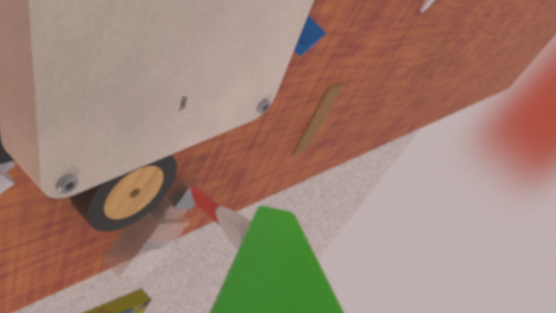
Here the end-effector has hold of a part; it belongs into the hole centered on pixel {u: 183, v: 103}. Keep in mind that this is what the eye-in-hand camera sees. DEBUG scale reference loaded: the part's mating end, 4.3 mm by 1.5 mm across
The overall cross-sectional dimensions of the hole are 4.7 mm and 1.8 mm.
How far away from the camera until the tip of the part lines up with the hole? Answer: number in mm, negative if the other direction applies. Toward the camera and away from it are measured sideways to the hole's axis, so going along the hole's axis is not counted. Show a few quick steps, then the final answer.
Tip at (194, 193), hole at (183, 103)
Gap along the axis ≈ 23.2 mm
Pushed straight in, it lands at (125, 122)
Its miss has a component of 27.6 px toward the camera
Scale that way ≈ 2.56 px/mm
Offset = 27.6 / 2.56 = 10.8 mm
So: 10.8
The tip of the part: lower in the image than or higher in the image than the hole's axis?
lower
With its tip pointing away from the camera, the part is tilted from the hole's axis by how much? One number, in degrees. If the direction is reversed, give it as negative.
25
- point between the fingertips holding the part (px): (264, 239)
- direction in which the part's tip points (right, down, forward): [-0.62, -0.53, 0.58]
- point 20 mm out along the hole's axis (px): (239, 157)
